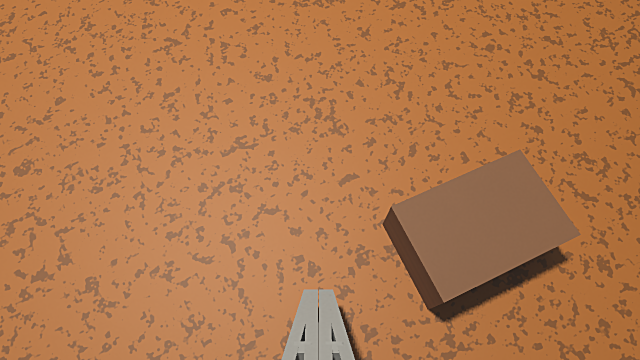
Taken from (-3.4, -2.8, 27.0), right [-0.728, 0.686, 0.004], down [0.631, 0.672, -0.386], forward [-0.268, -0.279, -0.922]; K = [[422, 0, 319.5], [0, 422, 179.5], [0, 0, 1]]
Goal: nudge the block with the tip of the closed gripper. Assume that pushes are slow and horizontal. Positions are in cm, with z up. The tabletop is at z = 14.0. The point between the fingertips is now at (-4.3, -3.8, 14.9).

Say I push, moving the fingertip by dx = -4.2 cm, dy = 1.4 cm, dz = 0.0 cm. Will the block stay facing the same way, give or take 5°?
Yes.
